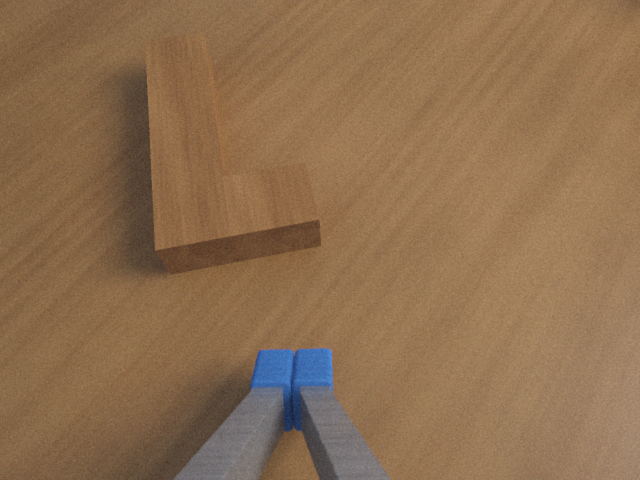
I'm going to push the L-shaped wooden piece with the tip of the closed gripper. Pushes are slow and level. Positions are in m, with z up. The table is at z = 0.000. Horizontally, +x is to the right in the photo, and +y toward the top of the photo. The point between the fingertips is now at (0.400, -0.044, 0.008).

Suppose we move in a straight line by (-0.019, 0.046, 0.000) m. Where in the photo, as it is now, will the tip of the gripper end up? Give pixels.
(234, 221)

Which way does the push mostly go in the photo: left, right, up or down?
up

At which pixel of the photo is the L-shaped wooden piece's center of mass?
(206, 156)

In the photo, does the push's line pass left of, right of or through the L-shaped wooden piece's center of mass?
Through it

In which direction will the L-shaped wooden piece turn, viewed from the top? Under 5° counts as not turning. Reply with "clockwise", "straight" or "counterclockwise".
straight
